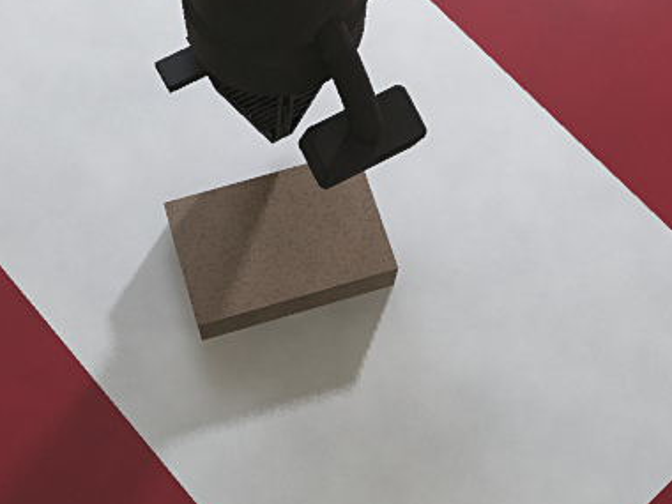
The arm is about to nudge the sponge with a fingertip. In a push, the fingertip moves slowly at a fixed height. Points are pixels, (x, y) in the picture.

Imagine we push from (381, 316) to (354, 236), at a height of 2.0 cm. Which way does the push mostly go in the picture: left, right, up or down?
up

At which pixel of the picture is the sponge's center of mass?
(279, 244)

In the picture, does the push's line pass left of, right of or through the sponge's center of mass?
Right of it

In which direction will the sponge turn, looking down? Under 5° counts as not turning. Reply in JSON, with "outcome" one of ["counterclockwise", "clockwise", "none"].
{"outcome": "counterclockwise"}
